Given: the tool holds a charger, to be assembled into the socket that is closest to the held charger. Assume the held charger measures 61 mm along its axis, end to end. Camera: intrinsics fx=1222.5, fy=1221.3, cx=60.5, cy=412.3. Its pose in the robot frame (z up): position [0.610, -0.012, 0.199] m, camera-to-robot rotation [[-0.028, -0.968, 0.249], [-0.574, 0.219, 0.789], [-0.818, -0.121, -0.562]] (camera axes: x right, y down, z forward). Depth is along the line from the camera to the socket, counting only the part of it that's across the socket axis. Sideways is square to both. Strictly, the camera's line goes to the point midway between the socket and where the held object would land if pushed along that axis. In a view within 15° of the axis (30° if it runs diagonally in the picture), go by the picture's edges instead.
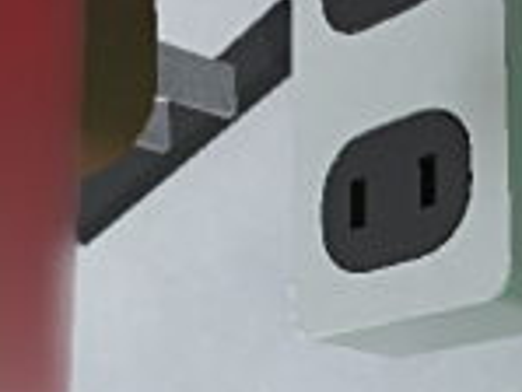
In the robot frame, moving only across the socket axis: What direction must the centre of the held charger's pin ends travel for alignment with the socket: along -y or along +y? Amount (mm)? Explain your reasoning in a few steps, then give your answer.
Move toward the bottom of the picture ≈ 1.9 mm, along [-0.81, 0.58, 0.00]
Move to the far side ≈ -1.0 mm, along [0.58, 0.81, 0.00]
y: 1.9 × 0.58 + -1.0 × 0.81 = 0.3 mm
Final answer: 0.3 mm +y
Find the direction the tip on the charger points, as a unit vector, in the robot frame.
[0.02, -0.01, -1.00]
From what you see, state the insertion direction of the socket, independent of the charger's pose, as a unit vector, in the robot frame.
[0.00, 0.00, -1.00]
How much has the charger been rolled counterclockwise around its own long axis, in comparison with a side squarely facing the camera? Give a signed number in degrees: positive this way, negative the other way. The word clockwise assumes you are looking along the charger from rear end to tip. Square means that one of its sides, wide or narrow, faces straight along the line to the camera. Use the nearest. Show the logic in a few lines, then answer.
Across its tip, its midline runs from (198, 88) to (200, 135)
Square to the camera, that would run from (207, 87) to (191, 136)
So it's rolled about 31° counterclockwise
Final answer: 31
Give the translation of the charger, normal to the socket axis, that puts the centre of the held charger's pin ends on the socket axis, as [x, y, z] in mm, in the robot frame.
[-2.1, 0.3, 0.0]
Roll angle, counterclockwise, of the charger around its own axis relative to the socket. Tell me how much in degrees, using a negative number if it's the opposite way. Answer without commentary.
2
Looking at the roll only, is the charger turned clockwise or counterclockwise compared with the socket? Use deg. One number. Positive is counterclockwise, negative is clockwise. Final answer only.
2
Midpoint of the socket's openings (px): (391, 192)
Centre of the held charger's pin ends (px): (199, 111)
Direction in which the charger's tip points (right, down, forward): [0.82, 0.10, 0.56]
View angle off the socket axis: 44°
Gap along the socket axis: 36.8 mm
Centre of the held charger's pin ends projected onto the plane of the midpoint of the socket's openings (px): (392, 177)
